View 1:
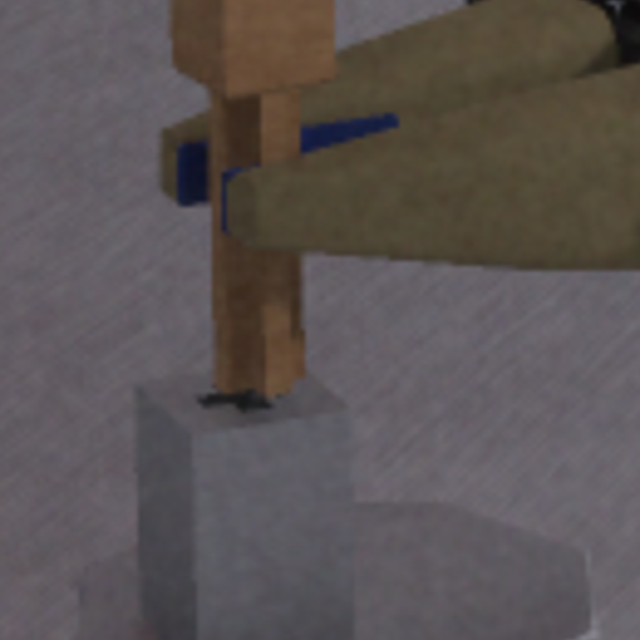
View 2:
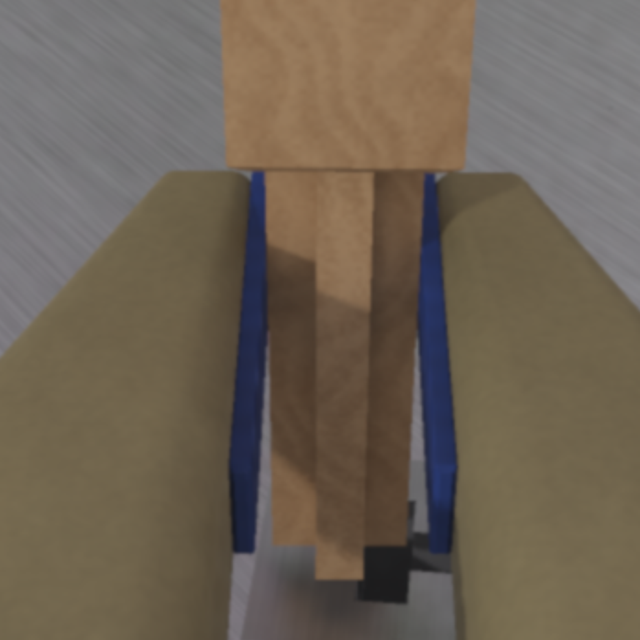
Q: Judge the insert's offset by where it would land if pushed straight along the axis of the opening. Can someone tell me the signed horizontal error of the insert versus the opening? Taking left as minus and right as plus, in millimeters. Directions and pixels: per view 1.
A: +2.4 mm
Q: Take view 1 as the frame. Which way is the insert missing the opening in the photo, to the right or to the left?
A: It's missing it to the right.
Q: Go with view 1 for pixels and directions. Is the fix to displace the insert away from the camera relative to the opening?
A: Yes
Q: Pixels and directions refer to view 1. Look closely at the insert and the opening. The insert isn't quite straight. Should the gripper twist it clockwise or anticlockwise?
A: clockwise
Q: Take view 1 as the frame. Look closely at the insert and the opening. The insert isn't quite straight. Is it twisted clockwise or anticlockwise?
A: anticlockwise
